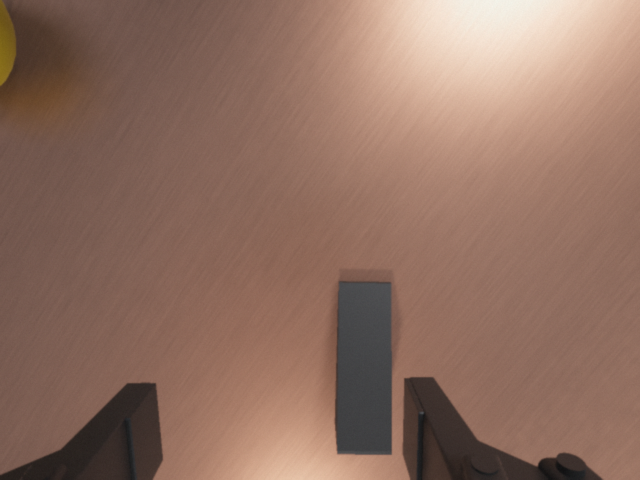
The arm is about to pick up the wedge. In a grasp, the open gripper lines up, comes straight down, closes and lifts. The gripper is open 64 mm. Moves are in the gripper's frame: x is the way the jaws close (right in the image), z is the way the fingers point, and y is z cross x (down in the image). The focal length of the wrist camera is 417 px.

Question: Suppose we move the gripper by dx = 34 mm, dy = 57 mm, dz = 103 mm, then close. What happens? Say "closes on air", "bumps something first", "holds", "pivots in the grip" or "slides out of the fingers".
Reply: holds

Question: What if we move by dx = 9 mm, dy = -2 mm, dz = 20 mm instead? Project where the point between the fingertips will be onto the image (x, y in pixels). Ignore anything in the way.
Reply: (317, 375)
